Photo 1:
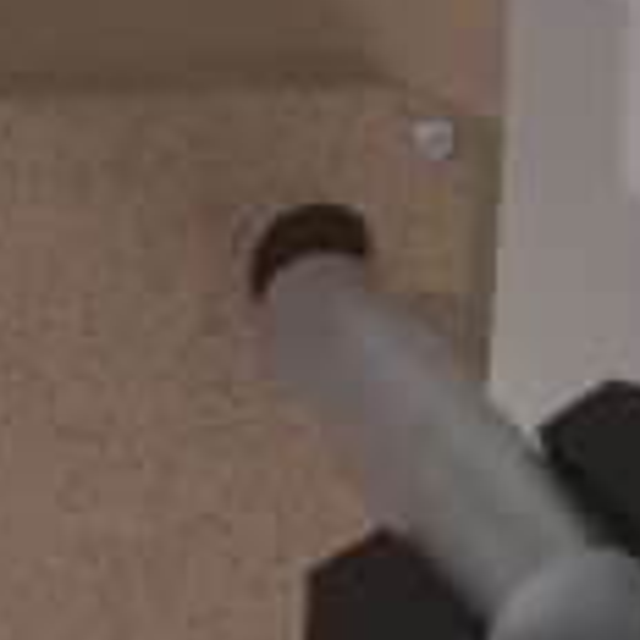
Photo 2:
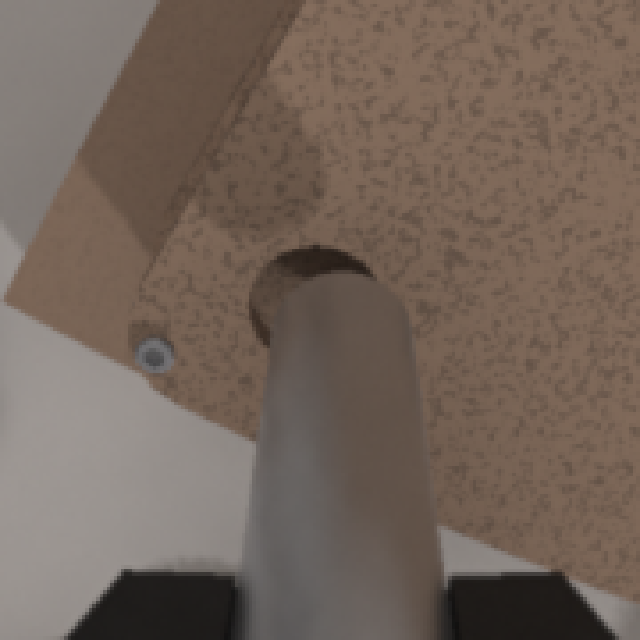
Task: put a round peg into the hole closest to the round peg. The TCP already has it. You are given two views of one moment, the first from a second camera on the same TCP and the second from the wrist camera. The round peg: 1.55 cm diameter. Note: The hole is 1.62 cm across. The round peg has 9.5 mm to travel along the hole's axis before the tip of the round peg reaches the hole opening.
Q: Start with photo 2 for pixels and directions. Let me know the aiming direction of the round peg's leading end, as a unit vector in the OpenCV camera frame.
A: [0.01, -0.17, 0.98]
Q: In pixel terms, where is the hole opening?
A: [315, 307]
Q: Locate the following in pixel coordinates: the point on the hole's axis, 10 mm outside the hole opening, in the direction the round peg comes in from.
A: [314, 348]
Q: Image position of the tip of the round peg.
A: [342, 336]
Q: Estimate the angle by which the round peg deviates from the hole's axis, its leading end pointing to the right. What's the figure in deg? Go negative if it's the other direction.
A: 1
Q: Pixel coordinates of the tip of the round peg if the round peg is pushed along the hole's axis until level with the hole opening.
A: [341, 298]
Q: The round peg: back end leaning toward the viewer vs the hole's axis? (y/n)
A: Yes
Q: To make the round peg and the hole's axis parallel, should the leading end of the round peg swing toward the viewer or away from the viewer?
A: Toward
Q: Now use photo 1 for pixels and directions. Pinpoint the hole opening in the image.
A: [315, 269]
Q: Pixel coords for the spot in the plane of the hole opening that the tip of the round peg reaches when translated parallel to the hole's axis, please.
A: [298, 291]
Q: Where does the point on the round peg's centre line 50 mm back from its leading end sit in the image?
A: [492, 530]
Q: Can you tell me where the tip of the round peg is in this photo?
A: [320, 318]
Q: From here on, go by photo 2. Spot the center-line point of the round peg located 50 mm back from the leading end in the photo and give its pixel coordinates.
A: [342, 625]
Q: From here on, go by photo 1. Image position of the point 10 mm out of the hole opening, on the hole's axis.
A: [340, 296]
